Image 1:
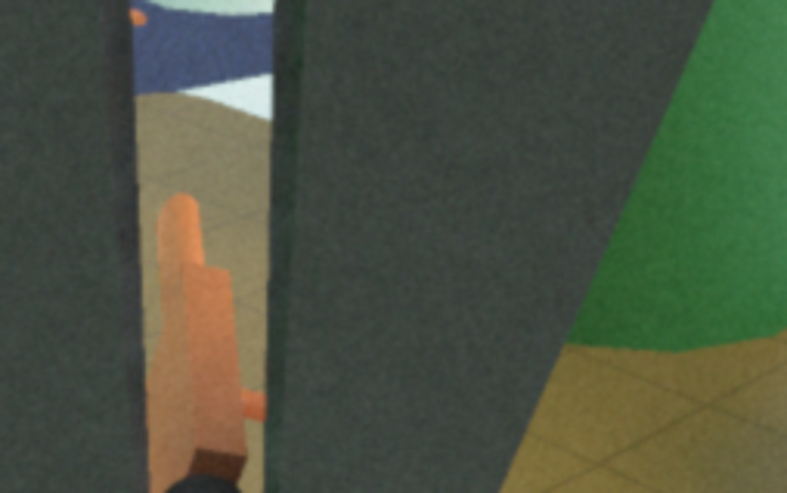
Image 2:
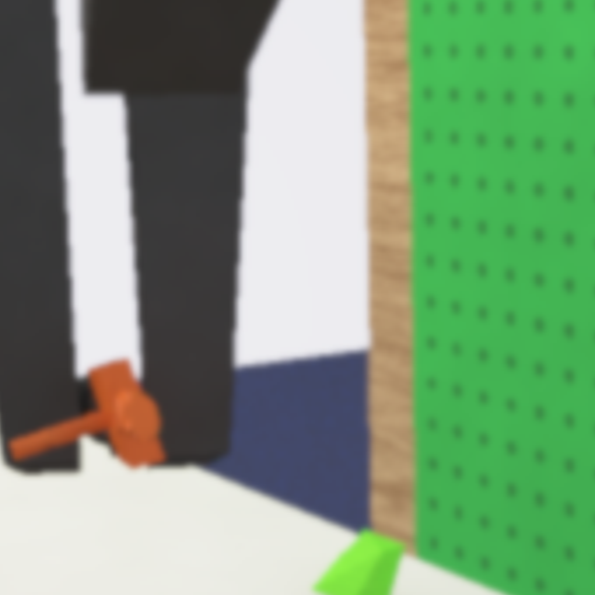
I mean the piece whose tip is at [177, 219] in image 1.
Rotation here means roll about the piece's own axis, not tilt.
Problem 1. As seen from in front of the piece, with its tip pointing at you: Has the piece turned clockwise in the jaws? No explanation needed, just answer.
no
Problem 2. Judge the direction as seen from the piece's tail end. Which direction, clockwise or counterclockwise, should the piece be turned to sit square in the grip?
counterclockwise
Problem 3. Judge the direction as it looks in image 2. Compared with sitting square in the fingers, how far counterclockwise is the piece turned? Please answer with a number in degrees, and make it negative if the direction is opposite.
16
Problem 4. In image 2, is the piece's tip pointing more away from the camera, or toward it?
toward
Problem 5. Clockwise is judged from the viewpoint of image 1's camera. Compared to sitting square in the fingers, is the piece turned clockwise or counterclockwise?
clockwise
